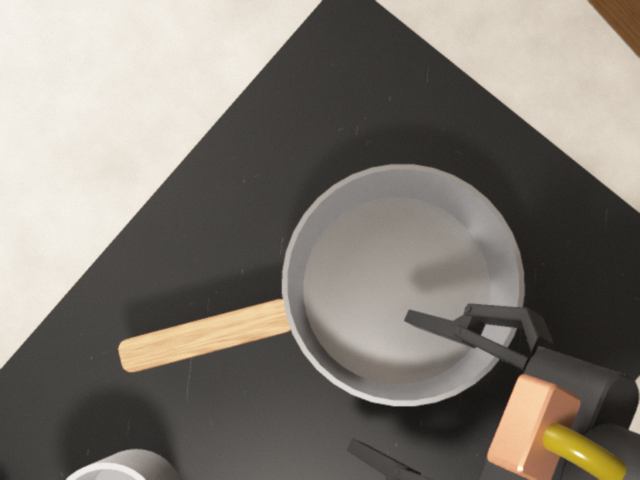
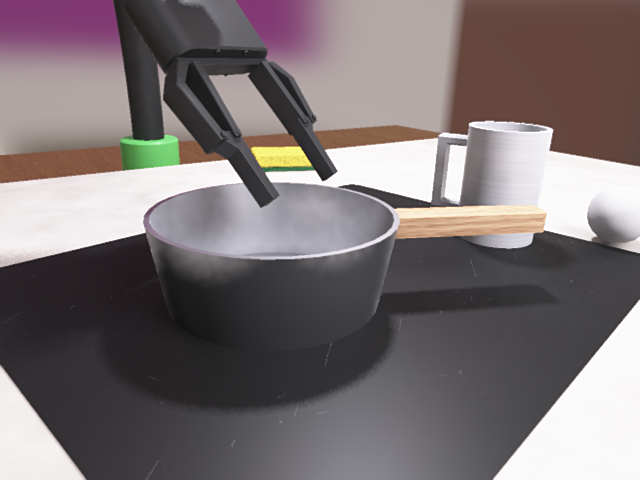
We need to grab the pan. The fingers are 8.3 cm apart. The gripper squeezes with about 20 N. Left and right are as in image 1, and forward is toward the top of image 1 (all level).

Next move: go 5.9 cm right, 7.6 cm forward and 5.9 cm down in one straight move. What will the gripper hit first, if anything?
The pan
